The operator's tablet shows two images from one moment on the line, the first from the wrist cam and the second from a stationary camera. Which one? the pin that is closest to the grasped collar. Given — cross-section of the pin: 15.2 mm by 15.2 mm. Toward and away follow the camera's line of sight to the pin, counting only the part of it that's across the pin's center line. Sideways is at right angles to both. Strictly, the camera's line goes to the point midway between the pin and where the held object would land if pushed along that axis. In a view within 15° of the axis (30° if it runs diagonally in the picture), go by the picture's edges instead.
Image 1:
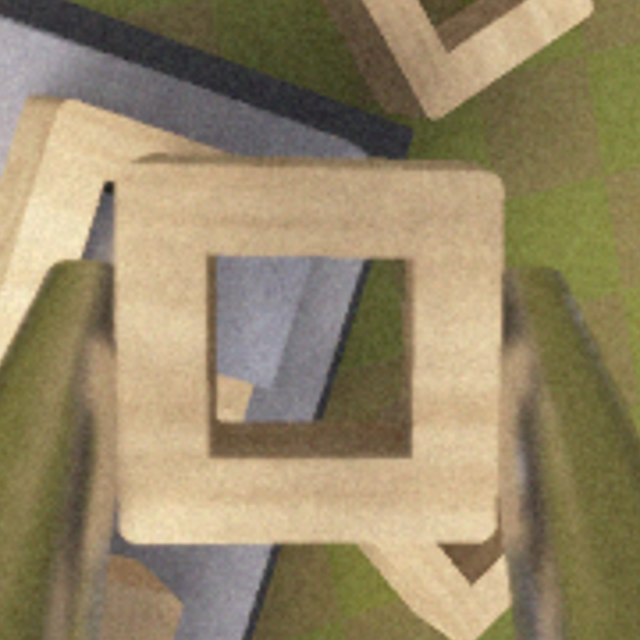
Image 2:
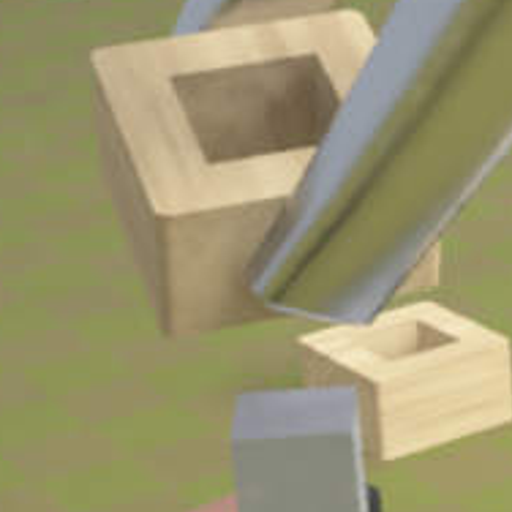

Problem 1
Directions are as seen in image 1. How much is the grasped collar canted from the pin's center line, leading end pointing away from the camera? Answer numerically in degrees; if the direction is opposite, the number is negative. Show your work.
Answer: Leading end at [311, 330]
10 mm back along its center line: [311, 344]
If it were straight, that would be at [348, 345]
The difference has a component of 31.9 px nearer to the camera
At about 9.86 px/mm, that's 31.9 / 9.86 = 3.2 mm
Its back end leans asin(3.2 / 10) = 19° that way, so its leading end points further from the camera
=> 19
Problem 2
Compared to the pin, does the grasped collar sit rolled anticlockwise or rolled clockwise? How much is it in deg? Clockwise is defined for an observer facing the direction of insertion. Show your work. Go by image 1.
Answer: Across its leading end, its midline runs from [135, 327] to [482, 331]
Matched to the pin, that would run from [143, 274] to [472, 383]
So it's rolled about 18° anticlockwise
=> 18° anticlockwise
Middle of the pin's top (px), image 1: [229, 306]
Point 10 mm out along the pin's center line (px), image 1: [258, 319]
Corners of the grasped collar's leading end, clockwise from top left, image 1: [133, 152], [486, 161], [478, 497], [137, 497]
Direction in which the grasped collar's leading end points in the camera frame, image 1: [-0.14, -0.17, 0.98]
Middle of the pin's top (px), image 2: [294, 412]
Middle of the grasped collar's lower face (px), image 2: [266, 228]
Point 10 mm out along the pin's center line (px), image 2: [287, 338]
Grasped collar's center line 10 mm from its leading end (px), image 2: [264, 163]
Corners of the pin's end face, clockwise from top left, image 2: [238, 393], [356, 385], [352, 432], [229, 440]
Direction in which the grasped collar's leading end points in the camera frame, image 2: [-0.07, 0.75, 0.66]
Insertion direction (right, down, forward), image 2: [0.05, 0.93, 0.37]
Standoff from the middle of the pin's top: 24.6 mm
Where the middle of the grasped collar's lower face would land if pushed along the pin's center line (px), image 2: [285, 412]
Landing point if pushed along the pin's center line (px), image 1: [232, 296]
